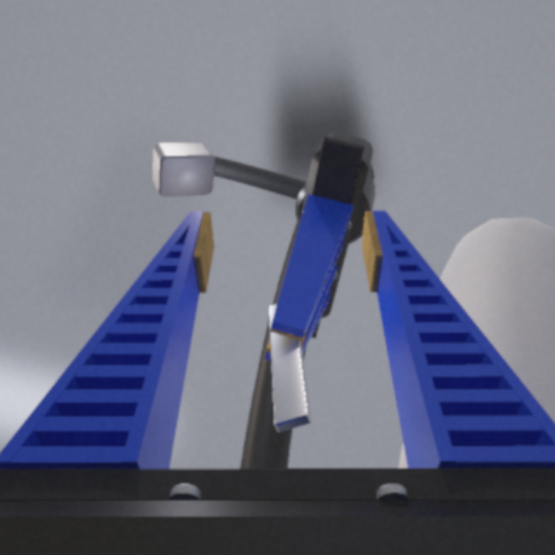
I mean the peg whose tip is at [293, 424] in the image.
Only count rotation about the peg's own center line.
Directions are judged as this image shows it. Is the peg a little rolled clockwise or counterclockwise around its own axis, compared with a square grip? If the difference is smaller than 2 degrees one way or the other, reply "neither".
Counterclockwise
